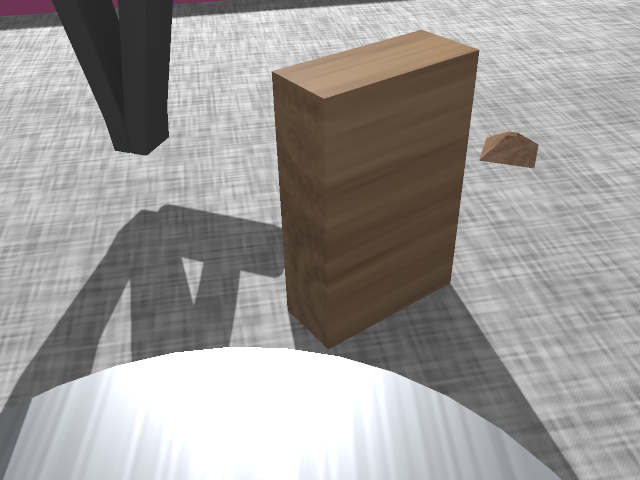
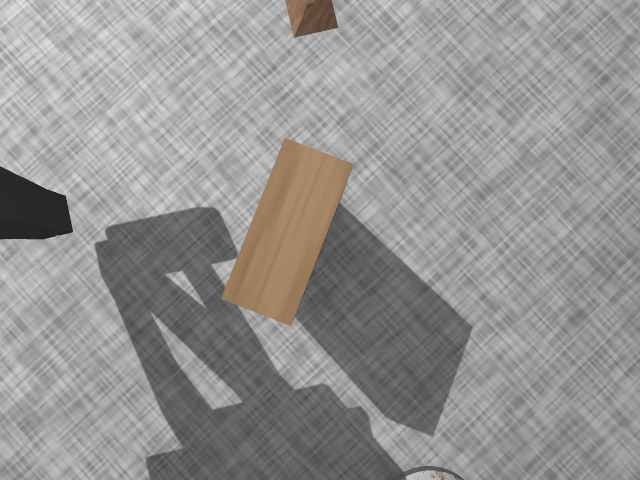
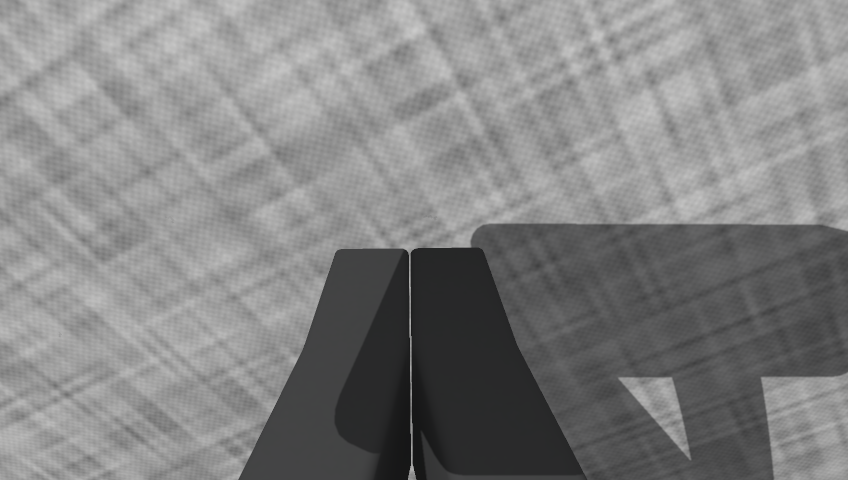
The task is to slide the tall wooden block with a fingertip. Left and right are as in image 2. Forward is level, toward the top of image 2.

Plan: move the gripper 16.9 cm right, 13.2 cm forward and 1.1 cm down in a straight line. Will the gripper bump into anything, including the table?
No
